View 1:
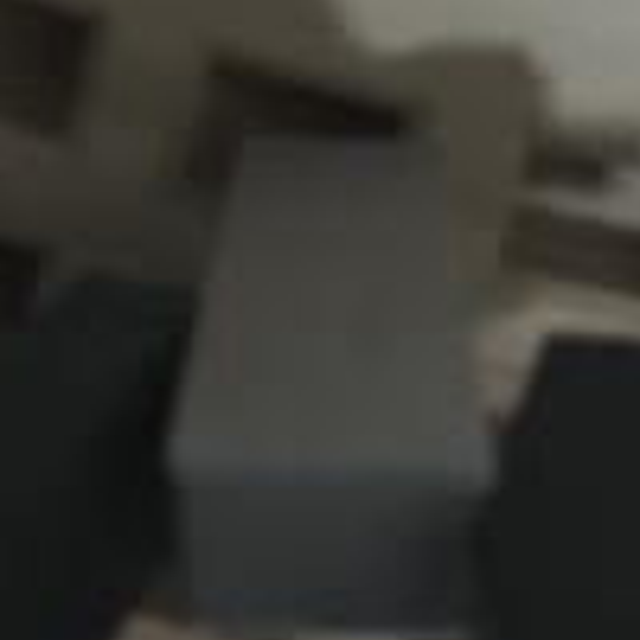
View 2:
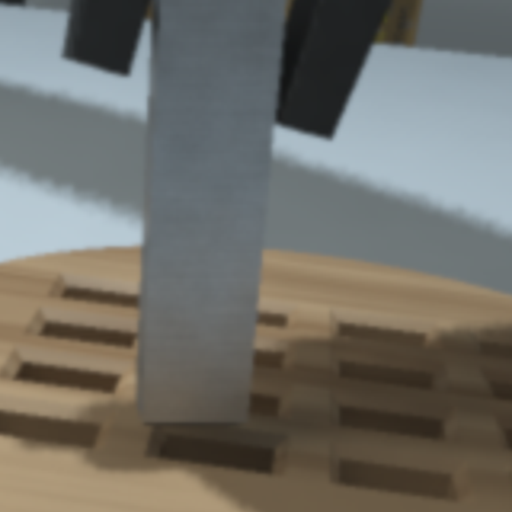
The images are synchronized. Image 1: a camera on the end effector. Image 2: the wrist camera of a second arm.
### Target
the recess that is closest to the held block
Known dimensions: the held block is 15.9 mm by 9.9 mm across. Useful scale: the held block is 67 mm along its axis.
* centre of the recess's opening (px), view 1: (292, 153)
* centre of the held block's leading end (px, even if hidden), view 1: (344, 196)
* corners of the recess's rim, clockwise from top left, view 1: (205, 59), (410, 117), (379, 243), (176, 186)
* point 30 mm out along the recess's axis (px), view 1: (250, 266)
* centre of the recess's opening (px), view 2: (218, 445)
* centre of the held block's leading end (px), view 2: (189, 413)
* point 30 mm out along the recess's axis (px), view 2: (245, 253)
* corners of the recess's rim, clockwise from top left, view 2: (166, 422), (277, 438), (274, 469), (157, 452)
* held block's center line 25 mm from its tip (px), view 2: (200, 253)
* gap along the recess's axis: 4.1 mm
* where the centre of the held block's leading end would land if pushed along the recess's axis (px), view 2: (186, 437)
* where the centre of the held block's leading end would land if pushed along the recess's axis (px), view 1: (348, 182)
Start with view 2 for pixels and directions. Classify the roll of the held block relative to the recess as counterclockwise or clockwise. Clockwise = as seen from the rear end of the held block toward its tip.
counterclockwise
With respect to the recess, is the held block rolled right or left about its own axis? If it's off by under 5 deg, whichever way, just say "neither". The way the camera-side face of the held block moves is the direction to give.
right
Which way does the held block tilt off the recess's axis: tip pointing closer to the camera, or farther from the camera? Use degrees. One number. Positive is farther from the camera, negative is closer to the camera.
1
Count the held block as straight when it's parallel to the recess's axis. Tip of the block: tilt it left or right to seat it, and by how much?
Left by 3°
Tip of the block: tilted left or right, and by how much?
Right by 3°
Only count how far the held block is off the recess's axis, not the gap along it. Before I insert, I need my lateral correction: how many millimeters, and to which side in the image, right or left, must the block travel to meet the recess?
5.0 mm, right
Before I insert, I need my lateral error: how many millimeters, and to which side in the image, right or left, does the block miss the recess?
5.0 mm, left
